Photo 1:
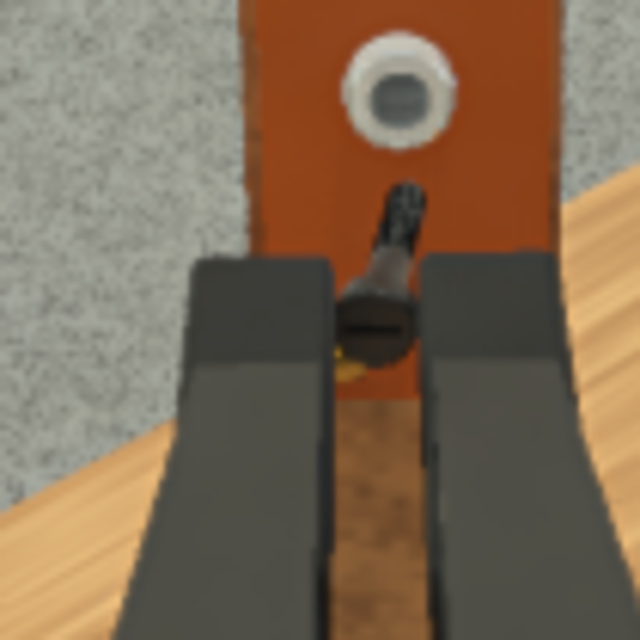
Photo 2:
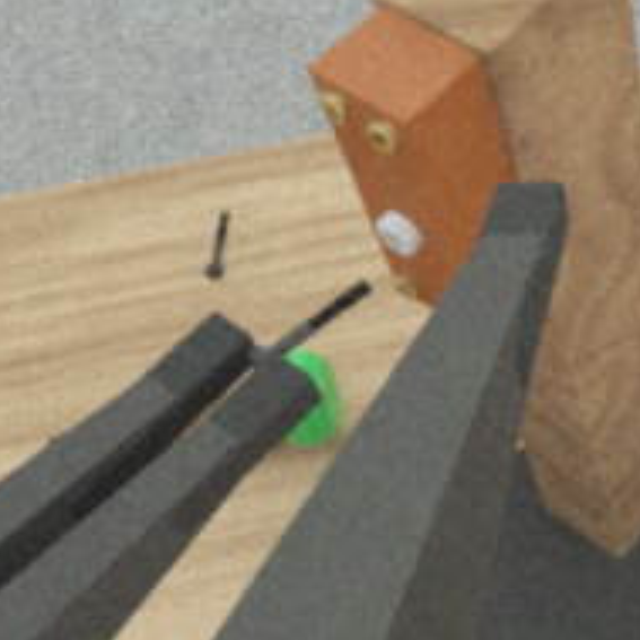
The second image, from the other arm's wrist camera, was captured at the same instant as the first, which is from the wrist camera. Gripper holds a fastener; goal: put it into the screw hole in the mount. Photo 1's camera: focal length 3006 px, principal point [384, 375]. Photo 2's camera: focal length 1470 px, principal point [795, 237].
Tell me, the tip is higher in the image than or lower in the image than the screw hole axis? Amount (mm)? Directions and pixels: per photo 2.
Lower, 2.7 mm
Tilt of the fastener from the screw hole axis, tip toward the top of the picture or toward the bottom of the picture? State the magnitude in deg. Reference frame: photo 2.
Down, 7.5°
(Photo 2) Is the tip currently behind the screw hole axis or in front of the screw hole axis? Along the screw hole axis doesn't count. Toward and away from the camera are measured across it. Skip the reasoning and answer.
Behind
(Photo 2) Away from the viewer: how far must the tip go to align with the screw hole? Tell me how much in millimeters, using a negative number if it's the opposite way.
-3.2
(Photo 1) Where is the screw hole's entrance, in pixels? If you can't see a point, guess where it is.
[399, 101]
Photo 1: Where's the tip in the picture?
[406, 200]
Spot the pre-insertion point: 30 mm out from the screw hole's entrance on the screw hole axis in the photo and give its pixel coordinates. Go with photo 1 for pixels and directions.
[406, 287]
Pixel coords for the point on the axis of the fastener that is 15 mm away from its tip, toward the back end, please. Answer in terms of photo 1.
[385, 280]
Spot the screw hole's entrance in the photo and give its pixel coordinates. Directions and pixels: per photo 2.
[392, 240]
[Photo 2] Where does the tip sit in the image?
[367, 285]
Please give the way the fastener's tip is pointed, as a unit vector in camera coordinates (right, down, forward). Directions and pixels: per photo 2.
[0.65, -0.56, 0.50]
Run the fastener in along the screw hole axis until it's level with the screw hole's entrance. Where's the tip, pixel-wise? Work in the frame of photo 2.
[399, 254]
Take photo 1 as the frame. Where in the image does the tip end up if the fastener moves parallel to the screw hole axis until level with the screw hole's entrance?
[404, 153]
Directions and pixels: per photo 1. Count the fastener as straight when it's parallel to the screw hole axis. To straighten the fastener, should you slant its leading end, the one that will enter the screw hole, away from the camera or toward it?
toward
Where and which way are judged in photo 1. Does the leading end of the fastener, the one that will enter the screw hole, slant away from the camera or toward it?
away
